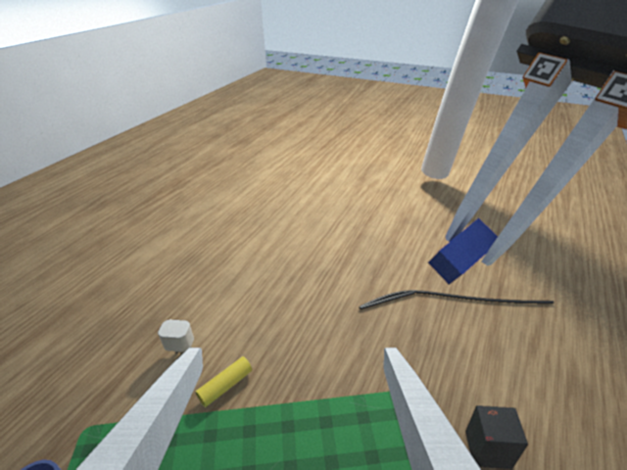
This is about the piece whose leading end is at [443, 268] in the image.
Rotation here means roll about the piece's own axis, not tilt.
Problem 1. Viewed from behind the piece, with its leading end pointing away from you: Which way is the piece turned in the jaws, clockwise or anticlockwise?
Anticlockwise
